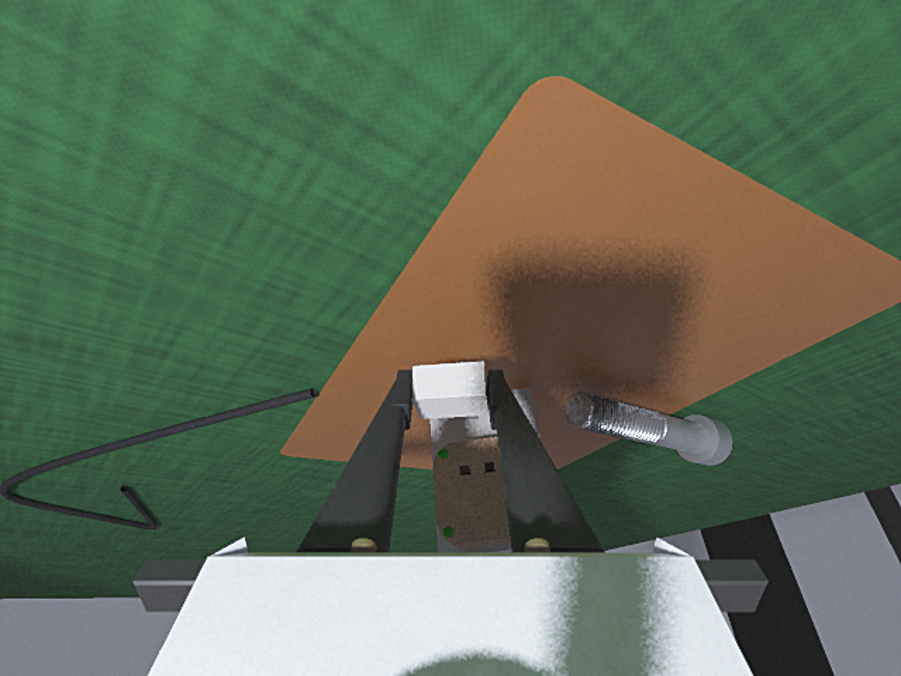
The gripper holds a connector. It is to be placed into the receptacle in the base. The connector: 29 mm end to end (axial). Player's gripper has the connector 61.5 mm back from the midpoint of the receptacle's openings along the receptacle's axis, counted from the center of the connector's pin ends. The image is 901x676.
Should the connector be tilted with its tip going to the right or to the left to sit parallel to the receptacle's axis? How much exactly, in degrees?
Right, 2°
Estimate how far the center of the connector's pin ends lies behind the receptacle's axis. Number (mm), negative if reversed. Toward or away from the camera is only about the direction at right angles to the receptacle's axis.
2.1
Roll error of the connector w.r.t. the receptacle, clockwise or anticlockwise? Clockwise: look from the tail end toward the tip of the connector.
Clockwise
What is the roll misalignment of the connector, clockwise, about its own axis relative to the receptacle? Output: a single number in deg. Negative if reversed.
4
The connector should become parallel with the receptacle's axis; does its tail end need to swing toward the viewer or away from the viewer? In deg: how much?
Toward, 1°
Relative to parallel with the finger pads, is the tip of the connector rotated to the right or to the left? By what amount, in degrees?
Right, 8°
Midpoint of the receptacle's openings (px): (477, 468)
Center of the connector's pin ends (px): (458, 415)
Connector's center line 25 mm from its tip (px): (449, 385)
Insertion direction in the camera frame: [0.16, 0.52, 0.84]
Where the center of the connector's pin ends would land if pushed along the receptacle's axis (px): (476, 463)
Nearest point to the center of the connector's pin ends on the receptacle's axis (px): (458, 420)
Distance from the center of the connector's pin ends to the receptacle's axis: 2.2 mm
